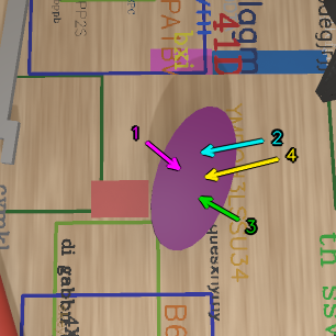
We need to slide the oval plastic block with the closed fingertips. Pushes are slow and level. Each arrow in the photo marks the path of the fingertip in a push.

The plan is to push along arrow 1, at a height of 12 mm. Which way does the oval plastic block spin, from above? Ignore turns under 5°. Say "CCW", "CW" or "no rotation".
no rotation
